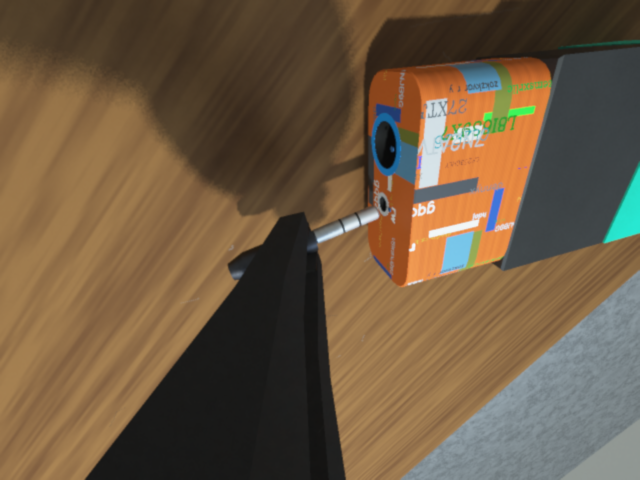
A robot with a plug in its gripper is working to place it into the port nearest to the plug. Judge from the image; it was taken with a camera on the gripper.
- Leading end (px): (376, 211)
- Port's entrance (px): (383, 204)
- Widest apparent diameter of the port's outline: 16 px
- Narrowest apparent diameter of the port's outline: 7 px
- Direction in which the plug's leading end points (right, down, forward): [0.92, -0.38, 0.11]
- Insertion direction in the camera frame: [0.95, -0.21, 0.22]
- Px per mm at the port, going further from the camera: 1.0
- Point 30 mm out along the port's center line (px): (319, 217)
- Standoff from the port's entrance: 5.3 mm
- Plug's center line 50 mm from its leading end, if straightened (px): (262, 235)
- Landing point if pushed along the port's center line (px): (387, 208)
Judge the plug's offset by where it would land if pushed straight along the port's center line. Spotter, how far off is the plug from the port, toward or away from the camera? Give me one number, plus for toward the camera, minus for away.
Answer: +3.9 mm
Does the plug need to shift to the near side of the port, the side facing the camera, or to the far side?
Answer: far
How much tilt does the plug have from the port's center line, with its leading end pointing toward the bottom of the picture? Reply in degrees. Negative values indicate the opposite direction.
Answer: -10
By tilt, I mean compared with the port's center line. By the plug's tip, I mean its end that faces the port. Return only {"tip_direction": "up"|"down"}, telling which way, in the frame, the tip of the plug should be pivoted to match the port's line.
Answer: {"tip_direction": "down"}
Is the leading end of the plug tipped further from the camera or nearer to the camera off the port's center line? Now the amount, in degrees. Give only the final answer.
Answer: Nearer, 6°
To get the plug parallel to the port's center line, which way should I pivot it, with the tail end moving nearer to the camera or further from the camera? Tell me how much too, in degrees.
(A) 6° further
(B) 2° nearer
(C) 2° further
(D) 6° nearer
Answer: D
